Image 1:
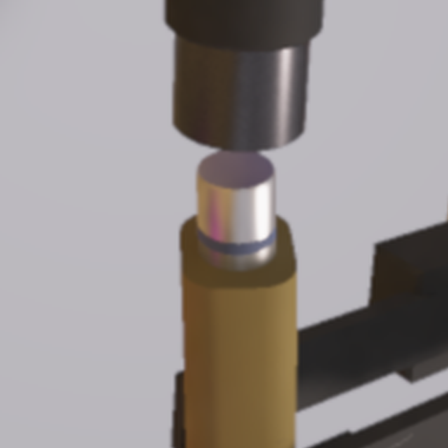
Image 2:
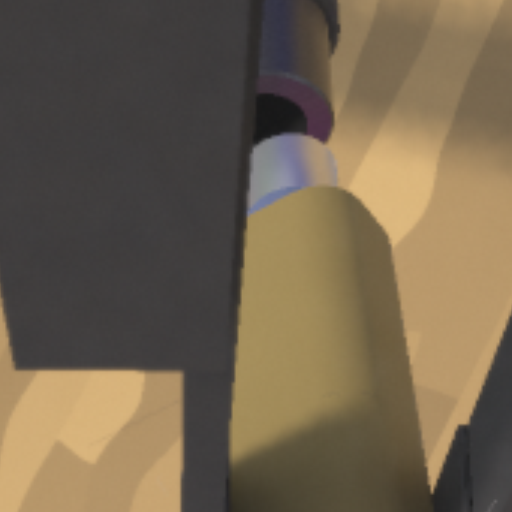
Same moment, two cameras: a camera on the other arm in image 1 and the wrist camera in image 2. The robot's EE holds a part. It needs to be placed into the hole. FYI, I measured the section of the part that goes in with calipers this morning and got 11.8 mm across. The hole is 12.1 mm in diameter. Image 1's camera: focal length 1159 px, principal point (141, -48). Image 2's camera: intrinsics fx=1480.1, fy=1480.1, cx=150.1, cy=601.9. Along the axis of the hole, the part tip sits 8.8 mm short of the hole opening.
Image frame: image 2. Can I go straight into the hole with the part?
Not yet. Tilt the part's back end 3° left and 5° away from the camera, pivoting on its leading end. Move the part 3.2 mm left and 2.1 mm away from the camera. Then slide it straight in.
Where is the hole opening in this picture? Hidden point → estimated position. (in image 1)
(238, 124)
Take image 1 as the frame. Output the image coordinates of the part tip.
(235, 168)
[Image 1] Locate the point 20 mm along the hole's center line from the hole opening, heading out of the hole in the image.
(232, 250)
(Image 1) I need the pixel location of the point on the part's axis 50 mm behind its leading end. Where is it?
(239, 436)
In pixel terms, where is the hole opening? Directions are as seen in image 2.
(259, 128)
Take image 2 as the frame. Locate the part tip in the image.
(287, 169)
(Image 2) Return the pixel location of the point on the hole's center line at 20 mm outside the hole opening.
(264, 257)
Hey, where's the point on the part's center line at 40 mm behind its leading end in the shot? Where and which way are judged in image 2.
(318, 434)
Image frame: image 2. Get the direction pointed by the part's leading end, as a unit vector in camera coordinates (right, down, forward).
[-0.04, -0.86, 0.50]
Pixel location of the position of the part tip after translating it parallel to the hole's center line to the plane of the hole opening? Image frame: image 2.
(284, 114)
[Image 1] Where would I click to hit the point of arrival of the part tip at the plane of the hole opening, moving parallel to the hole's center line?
(238, 113)
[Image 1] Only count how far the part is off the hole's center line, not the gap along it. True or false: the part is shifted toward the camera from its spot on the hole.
False
